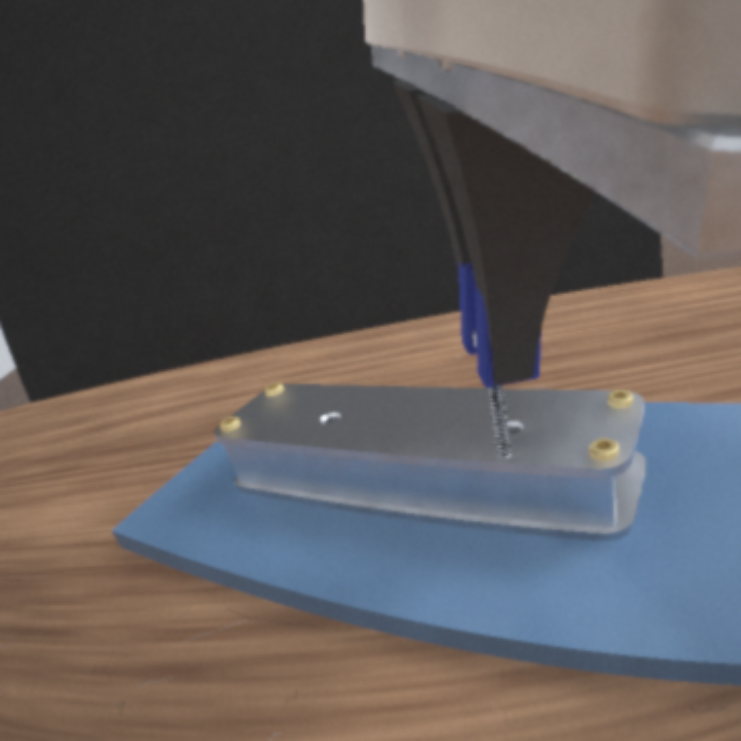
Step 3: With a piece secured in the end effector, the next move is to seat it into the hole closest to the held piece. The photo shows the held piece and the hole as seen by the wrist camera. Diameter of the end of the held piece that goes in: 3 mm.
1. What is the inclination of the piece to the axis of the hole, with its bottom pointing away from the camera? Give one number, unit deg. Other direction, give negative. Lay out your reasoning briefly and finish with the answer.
Bottom at (504, 454)
10 mm back along its center line: (498, 410)
If it were straight, that would be at (496, 411)
The difference has a component of 0.6 px further from the camera
At about 2.48 px/mm, that's 0.6 / 2.48 = 0.2 mm
Its upper end leans asin(0.2 / 10) = 1° that way, so its bottom points nearer to the camera
Answer: -1
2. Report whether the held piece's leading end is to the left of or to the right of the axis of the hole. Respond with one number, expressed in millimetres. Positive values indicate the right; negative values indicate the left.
-2.3
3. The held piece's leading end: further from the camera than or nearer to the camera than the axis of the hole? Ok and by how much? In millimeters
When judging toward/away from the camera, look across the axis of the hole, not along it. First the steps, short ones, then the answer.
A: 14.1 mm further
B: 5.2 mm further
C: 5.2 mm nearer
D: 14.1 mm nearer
Bottom at (504, 454), hole at (510, 427)
Gap along the axis ≈ 2.3 mm
Pushed straight in, it lands at (506, 464)
Its miss has a component of 35.0 px nearer to the camera
Scale that way ≈ 2.48 px/mm
Offset = 35.0 / 2.48 = 14.1 mm
Answer: D
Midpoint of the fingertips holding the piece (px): (498, 359)
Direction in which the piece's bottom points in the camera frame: [0.11, 0.91, 0.40]
